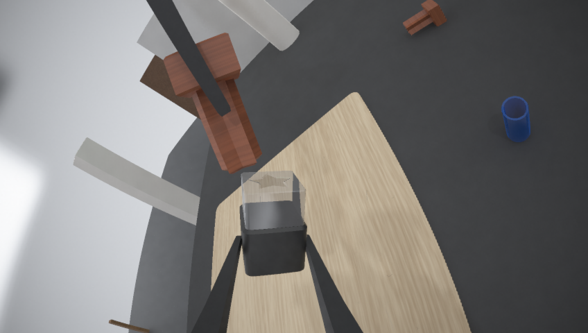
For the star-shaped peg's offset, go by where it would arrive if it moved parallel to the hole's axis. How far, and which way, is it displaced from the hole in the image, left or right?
11.9 mm left
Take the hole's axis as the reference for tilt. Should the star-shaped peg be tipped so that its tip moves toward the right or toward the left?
Its tip should move toward the left.
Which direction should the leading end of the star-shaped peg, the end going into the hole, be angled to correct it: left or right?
left
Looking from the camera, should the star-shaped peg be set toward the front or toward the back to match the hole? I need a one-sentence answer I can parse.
It should be set toward the back.
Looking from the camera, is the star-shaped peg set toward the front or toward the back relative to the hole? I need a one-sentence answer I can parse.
It is set toward the front.
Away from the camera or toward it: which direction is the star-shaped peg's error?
Toward the camera.
